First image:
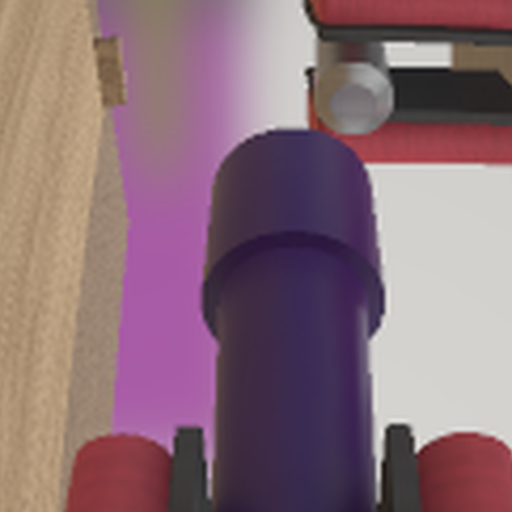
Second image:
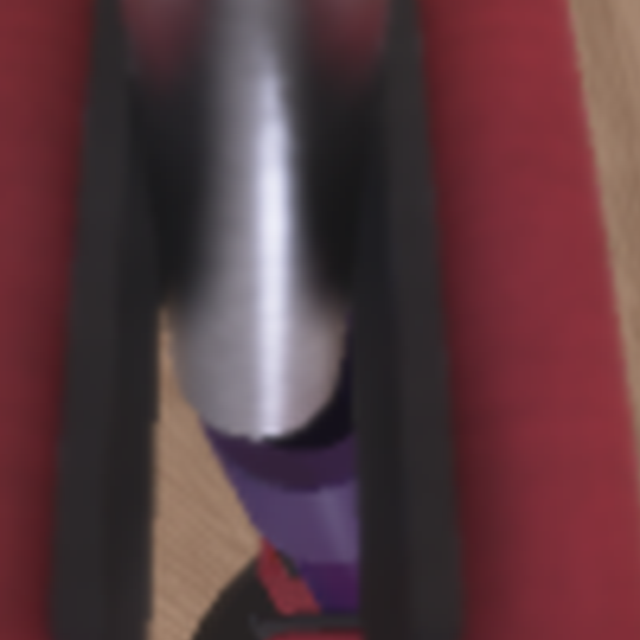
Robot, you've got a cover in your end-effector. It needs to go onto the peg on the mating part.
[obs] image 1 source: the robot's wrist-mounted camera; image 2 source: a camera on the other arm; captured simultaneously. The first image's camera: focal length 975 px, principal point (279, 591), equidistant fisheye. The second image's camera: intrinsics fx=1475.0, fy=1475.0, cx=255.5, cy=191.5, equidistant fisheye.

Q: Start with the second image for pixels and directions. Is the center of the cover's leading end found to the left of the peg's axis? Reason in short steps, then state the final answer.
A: Leading end at (305, 385), peg at (255, 371)
Gap along the axis ≈ 15.6 mm
Pushed straight on, it lands at (315, 271)
Its miss has a component of 54.8 px right
Scale that way ≈ 20.53 px/mm
Offset = 54.8 / 20.53 = 2.7 mm
So: no

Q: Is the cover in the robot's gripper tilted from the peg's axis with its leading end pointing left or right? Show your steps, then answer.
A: Leading end at (305, 385)
30 mm back along its center line: (351, 534)
If it were straight, that would be at (293, 521)
The difference has a component of 58.2 px right
At about 12.85 px/mm, that's 58.2 / 12.85 = 4.5 mm
Its back end leans asin(4.5 / 30) = 9° that way, so its leading end points left
So: left

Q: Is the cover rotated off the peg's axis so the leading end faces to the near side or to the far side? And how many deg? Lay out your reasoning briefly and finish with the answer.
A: Leading end at (305, 385)
30 mm back along its center line: (351, 534)
If it were straight, that would be at (293, 521)
The difference has a component of 11.4 px to the near side
At about 12.29 px/mm, that's 11.4 / 12.29 = 0.9 mm
Its back end leans asin(0.9 / 30) = 2° that way, so its leading end points to the far side
So: far side, 2 degrees

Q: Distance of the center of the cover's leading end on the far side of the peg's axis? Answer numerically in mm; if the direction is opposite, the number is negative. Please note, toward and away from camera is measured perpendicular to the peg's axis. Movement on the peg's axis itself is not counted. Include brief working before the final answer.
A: The second image: leading end at (305, 385), peg at (255, 371)
The first image: leading end at (292, 193), peg at (353, 104)
Let g be the gap along the axis, d the offset away from the second image's camera, and s the offset to the right in the second image
s ≈ 2.7 mm
In the second image it looks 0.8 mm out along the axis: 0.37 g - 0.93 d + 0.05 s = 0.8
In the first image it looks -5.5 mm across the axis (right is positive): -1.0 d - 0.03 s = -5.5
Solving: g = 15.4 mm, d = 5.4 mm
So: 5.4
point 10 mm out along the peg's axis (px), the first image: (355, 139)
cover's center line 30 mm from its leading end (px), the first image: (294, 454)
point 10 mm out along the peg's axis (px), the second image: (255, 438)
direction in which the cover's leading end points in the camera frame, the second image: [-0.15, -0.50, -0.85]
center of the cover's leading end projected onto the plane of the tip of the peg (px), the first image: (298, 130)

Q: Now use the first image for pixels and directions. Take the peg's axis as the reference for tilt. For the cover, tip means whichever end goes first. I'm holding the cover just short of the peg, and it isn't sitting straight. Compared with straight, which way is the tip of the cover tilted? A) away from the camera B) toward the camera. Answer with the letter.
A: B

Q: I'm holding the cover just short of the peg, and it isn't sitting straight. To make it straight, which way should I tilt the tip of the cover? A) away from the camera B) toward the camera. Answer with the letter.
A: A
